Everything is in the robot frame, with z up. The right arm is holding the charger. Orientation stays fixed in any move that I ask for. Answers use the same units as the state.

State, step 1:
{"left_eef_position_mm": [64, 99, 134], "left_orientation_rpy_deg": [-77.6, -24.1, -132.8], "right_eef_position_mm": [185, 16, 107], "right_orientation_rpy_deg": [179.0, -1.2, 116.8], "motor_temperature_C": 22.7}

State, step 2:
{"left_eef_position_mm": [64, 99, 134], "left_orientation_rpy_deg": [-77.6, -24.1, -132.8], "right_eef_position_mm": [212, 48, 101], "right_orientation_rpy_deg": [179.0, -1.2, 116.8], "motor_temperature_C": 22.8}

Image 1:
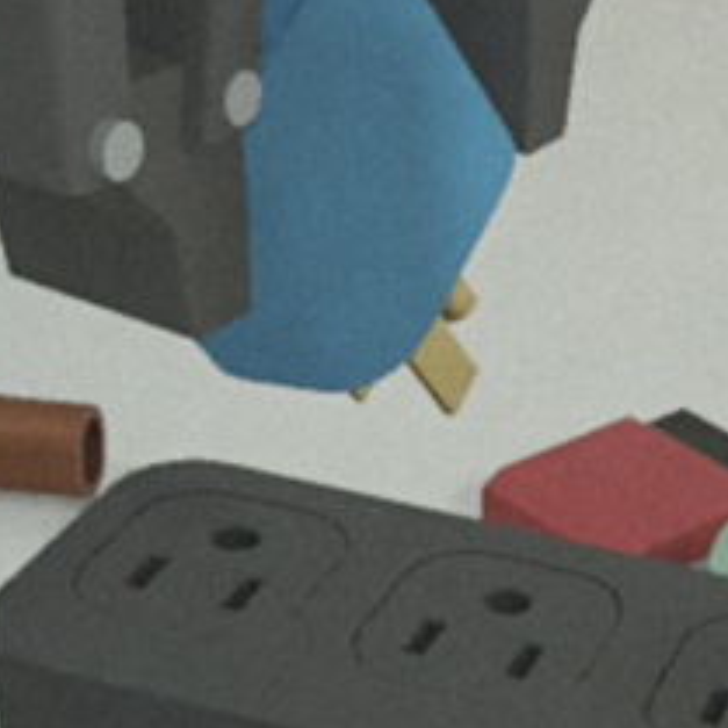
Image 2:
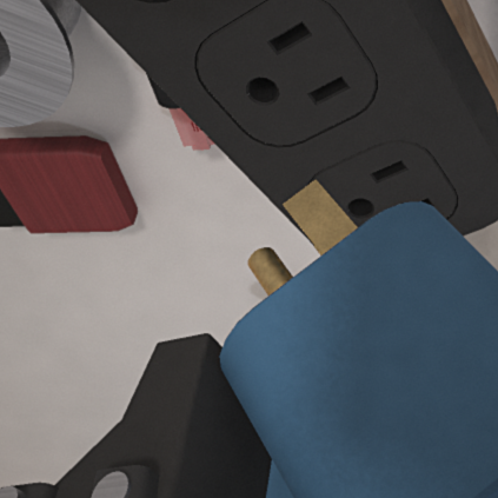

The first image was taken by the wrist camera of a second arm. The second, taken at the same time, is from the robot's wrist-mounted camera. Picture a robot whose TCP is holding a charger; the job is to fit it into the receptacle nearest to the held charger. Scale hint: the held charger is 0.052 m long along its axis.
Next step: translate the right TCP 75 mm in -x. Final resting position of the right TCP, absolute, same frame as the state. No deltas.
[137, 48, 101]
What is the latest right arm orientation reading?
[179.0, -1.2, 116.8]
